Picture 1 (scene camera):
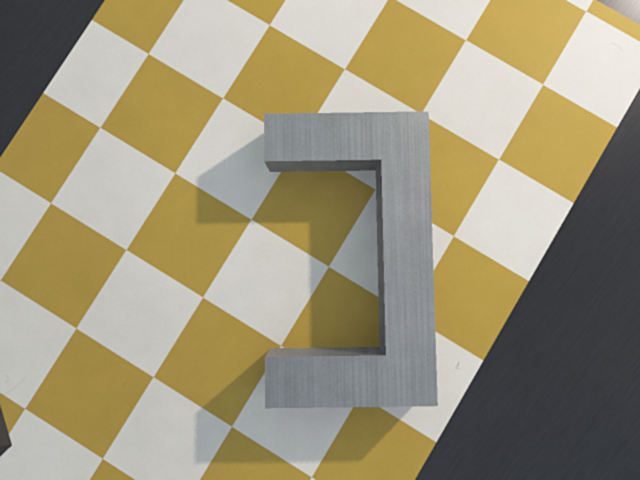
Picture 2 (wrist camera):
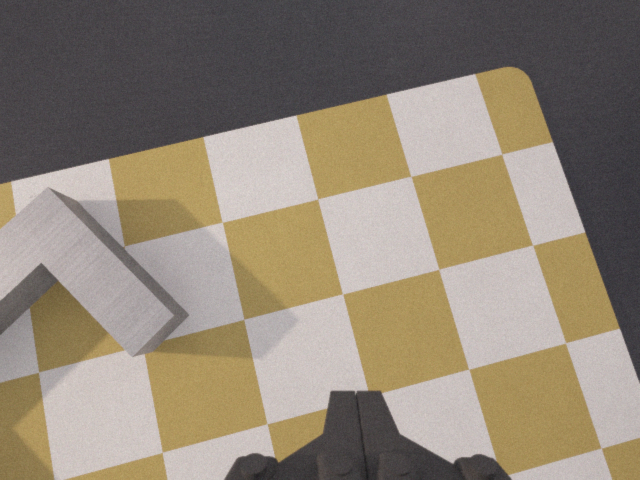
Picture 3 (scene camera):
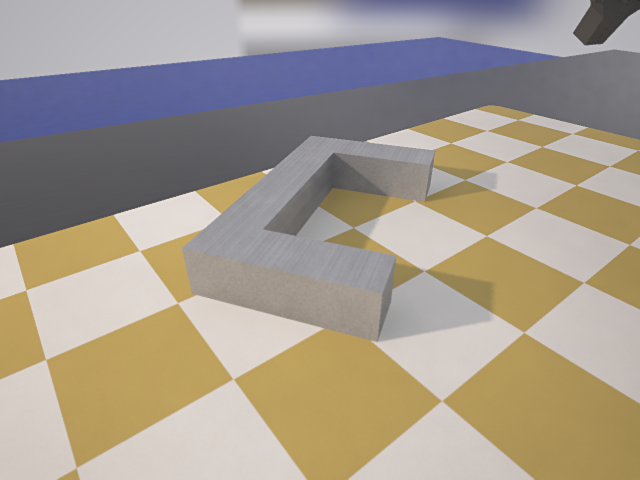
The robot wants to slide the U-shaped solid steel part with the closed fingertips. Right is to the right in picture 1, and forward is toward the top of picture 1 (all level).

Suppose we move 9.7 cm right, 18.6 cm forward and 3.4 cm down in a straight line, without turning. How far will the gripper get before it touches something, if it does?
All the way
